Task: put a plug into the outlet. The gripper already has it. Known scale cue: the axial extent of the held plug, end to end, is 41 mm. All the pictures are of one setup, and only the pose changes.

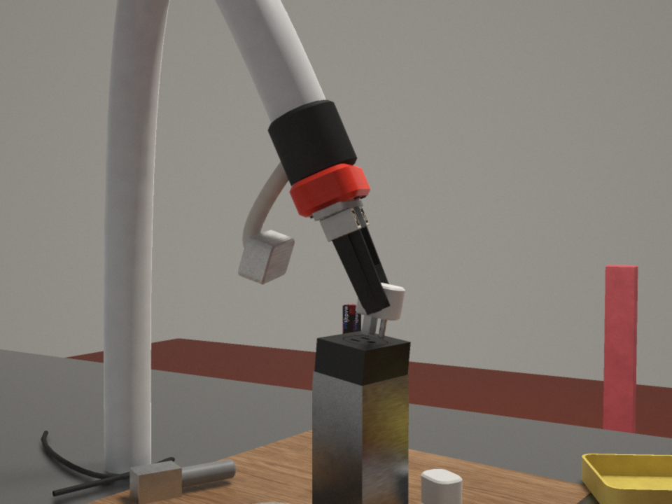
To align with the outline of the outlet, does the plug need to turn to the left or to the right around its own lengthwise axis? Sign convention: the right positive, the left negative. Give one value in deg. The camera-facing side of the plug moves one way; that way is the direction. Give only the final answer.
-15

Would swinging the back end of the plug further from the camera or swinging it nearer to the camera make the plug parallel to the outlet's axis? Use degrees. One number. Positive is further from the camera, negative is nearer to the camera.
-3

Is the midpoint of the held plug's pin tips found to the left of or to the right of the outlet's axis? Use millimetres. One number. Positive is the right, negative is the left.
6

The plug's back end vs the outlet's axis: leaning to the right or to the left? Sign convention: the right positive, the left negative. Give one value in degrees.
5

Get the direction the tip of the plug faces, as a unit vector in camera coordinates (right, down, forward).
[-0.17, 0.98, 0.06]

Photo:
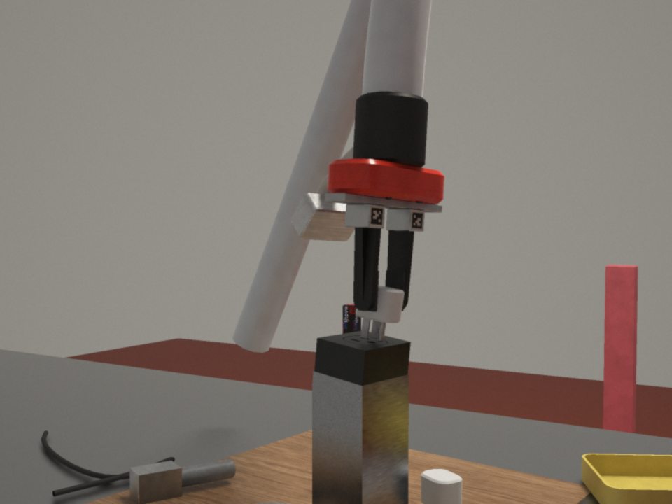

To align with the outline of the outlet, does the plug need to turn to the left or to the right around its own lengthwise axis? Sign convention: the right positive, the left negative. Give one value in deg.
0

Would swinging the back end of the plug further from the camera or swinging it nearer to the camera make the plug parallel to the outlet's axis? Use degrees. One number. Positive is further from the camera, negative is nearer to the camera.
-4

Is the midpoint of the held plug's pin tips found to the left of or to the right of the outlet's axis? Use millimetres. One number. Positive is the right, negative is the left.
7

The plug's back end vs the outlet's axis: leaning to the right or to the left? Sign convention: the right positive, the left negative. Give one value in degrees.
4

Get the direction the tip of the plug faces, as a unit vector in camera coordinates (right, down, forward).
[-0.15, 0.99, 0.04]

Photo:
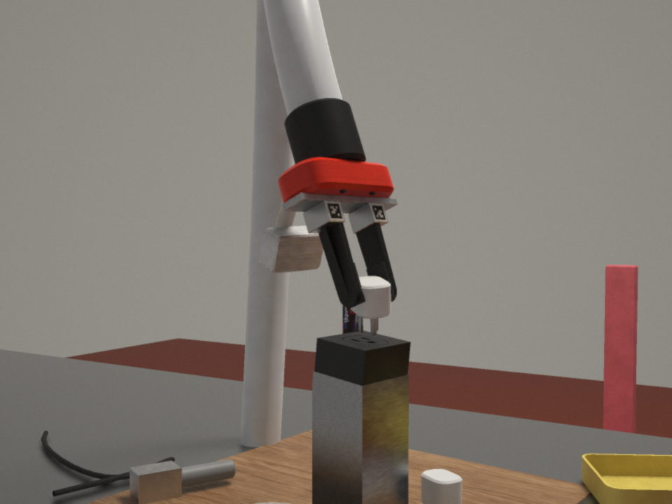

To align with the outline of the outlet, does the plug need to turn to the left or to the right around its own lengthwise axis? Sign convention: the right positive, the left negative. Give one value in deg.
30

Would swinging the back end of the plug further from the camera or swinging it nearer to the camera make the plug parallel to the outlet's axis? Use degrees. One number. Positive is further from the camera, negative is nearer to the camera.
7

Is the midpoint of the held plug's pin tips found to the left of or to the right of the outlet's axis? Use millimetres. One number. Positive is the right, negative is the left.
4

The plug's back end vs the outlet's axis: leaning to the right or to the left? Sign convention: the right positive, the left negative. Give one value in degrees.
-5

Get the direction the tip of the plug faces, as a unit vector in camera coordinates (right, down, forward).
[0.02, 0.98, 0.22]

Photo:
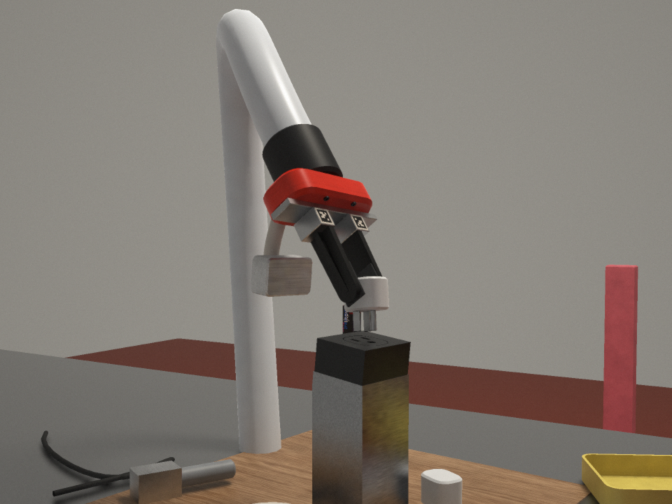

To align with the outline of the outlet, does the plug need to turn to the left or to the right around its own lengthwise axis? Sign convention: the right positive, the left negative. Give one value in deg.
0

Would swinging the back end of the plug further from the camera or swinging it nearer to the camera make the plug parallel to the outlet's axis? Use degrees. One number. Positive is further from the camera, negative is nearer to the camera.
-13

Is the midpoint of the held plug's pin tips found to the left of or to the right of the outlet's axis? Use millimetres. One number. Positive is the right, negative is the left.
1

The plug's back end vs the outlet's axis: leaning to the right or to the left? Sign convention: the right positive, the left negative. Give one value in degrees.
-8

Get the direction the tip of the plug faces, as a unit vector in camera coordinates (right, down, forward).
[0.04, 0.99, -0.13]

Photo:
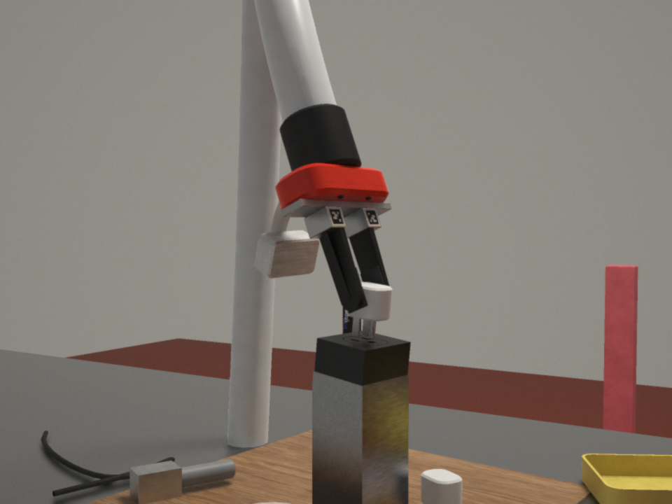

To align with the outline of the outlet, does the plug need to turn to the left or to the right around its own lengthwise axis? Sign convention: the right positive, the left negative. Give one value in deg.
0

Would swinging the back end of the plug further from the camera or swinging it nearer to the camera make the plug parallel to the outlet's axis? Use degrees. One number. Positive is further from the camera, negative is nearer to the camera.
0

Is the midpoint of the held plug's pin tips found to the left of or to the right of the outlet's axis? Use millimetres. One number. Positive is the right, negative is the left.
0

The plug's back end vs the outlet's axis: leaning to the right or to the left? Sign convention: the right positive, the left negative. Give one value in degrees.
0

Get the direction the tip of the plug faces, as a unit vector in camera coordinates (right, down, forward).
[-0.08, 0.99, 0.11]
